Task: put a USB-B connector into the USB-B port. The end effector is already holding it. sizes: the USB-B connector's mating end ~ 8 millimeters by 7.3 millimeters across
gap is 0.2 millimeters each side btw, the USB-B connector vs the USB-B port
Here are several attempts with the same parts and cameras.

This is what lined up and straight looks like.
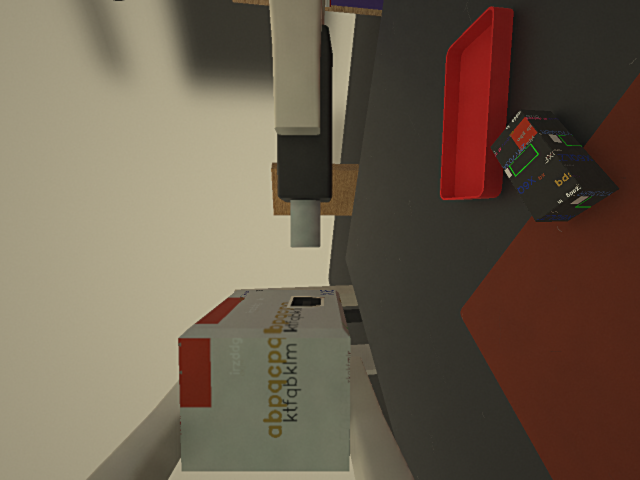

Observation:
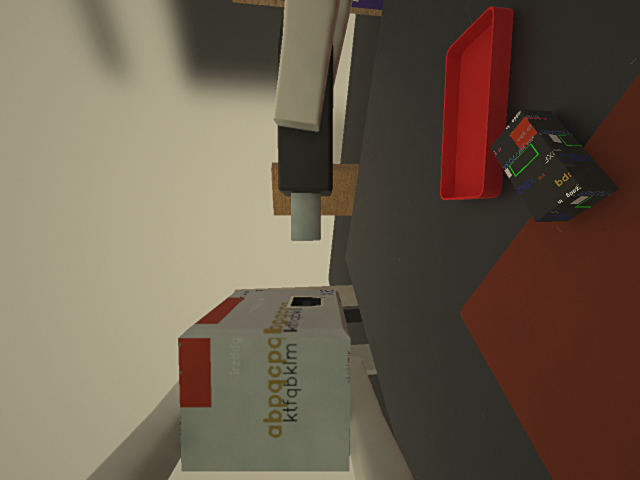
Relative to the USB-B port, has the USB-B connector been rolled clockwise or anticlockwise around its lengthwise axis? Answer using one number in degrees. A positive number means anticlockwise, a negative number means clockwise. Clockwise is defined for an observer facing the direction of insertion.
0.0
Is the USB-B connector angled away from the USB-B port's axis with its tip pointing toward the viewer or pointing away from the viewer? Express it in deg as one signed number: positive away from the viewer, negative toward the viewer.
0.0
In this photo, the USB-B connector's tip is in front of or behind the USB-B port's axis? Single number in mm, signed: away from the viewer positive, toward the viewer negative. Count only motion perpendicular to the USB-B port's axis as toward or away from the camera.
0
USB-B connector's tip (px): (306, 239)
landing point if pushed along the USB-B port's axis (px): (307, 301)

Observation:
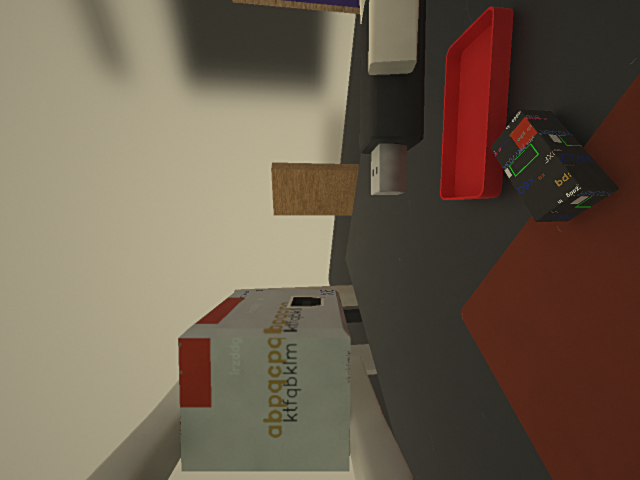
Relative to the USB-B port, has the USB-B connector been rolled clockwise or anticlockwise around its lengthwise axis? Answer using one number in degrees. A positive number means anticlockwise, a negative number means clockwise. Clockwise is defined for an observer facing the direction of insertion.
3.8
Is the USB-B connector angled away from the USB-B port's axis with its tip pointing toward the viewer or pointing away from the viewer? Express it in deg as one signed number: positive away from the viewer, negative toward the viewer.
0.0
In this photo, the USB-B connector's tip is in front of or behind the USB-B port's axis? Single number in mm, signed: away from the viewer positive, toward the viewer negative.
3
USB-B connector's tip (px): (388, 193)
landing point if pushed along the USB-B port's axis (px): (387, 300)

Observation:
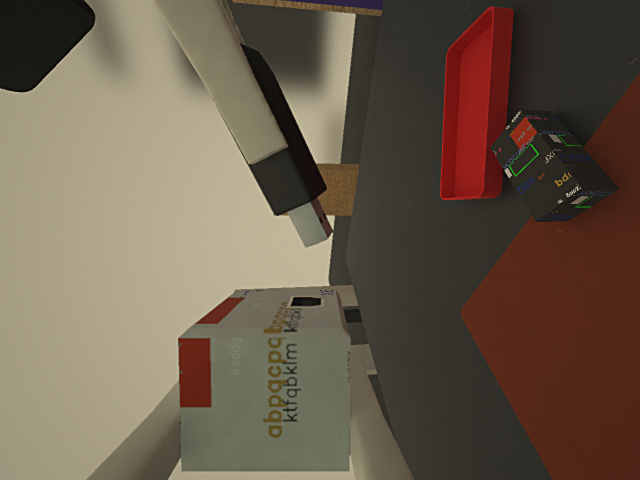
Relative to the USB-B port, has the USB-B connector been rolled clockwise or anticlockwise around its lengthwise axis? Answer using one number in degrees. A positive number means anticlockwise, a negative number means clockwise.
-23.4
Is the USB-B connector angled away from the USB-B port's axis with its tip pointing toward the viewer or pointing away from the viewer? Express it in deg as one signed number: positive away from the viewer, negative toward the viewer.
11.5
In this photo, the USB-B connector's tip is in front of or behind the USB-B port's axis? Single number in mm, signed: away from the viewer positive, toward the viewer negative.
9
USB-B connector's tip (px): (320, 238)
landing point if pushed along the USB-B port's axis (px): (320, 292)

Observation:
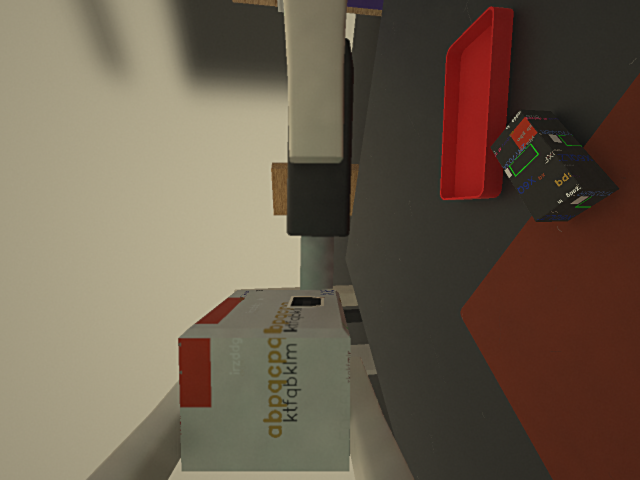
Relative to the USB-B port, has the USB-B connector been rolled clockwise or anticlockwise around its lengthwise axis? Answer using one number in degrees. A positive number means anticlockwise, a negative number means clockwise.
4.0
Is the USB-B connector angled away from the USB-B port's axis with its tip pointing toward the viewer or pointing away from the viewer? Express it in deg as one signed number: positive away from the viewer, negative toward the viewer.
0.6
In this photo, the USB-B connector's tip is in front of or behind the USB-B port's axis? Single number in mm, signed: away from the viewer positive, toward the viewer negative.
-8
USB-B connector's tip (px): (315, 286)
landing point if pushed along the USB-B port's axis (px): (315, 312)

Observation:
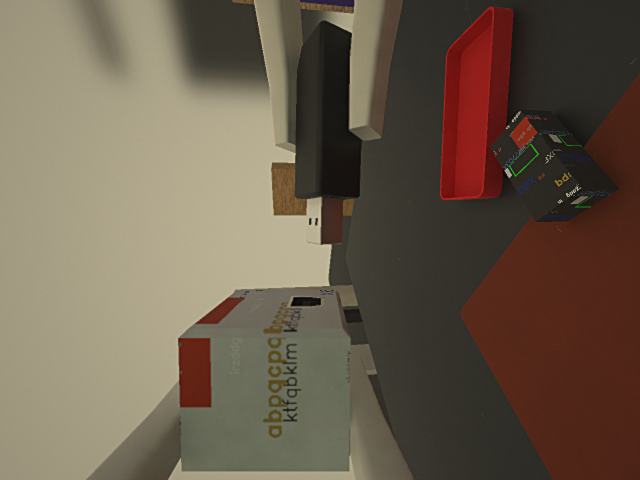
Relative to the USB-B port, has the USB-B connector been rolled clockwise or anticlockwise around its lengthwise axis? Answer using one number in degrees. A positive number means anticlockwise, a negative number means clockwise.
29.7
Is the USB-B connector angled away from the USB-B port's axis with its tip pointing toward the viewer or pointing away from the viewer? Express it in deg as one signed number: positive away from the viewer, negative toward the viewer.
0.1
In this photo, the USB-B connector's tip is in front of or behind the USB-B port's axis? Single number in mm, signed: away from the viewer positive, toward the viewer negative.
1
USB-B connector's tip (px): (324, 243)
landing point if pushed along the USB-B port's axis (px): (324, 300)

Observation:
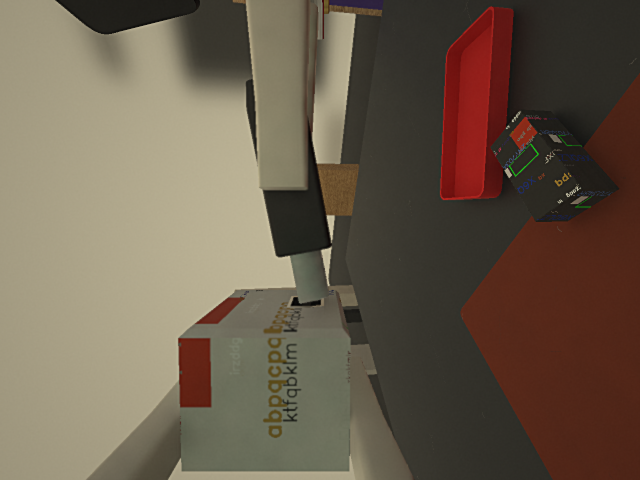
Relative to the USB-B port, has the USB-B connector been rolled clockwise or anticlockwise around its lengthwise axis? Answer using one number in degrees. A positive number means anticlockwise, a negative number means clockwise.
-0.7
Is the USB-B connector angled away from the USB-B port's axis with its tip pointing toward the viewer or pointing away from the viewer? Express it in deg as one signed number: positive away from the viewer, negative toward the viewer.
0.2
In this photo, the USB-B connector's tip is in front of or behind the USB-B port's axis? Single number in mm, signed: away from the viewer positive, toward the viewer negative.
-3
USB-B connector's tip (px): (315, 296)
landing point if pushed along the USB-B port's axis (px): (315, 305)

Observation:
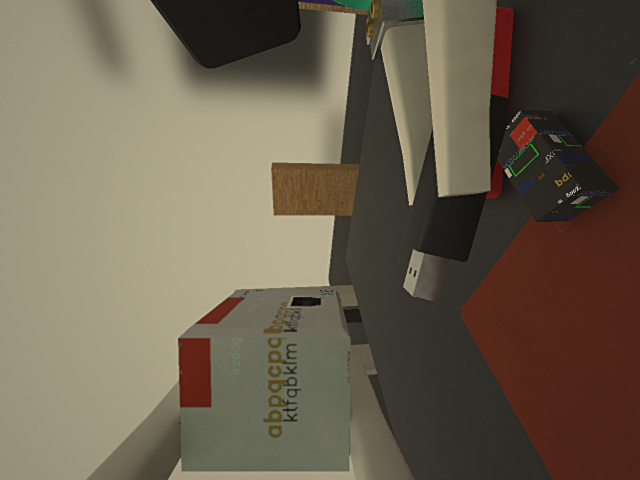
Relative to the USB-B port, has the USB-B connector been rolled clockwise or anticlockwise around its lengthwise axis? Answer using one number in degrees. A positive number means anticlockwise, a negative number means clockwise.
0.0
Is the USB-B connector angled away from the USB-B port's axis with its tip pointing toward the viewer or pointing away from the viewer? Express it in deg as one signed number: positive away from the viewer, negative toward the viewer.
1.2
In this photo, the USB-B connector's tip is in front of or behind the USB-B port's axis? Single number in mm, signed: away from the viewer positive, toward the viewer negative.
8
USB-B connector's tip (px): (420, 294)
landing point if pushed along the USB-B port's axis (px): (420, 298)
